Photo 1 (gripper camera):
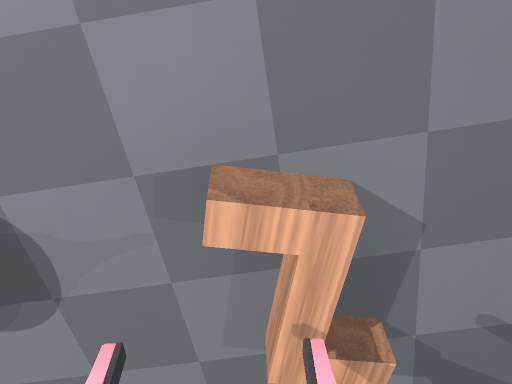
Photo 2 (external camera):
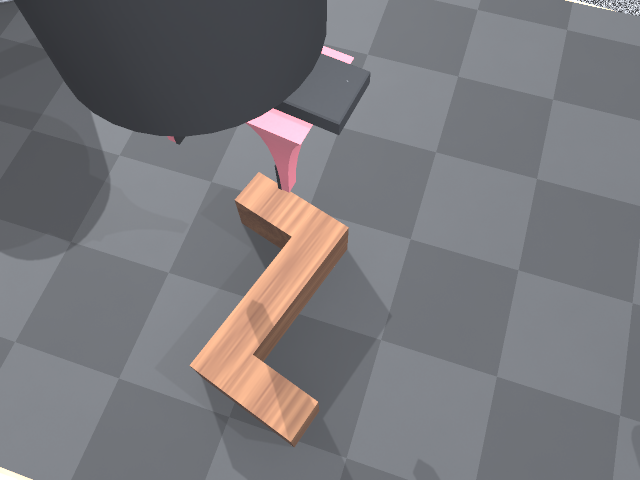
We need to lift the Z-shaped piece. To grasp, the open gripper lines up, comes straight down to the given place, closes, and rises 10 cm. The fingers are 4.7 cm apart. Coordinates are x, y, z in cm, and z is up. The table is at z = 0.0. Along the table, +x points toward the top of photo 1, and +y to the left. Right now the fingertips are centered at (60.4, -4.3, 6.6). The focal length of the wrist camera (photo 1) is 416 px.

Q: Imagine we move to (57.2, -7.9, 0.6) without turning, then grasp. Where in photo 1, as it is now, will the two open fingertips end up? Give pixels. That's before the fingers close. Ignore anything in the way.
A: (255, 280) and (364, 278)

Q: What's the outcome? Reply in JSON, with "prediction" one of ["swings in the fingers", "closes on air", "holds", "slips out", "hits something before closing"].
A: {"prediction": "holds"}

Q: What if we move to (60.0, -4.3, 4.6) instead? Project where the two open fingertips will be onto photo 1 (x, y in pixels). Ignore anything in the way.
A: (143, 303) and (293, 299)

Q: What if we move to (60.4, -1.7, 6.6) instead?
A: (27, 350) and (206, 346)

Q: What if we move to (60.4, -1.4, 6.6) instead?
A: (15, 351) and (194, 346)

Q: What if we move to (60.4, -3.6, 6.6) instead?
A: (99, 349) and (277, 345)

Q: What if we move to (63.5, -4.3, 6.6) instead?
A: (103, 258) and (310, 253)
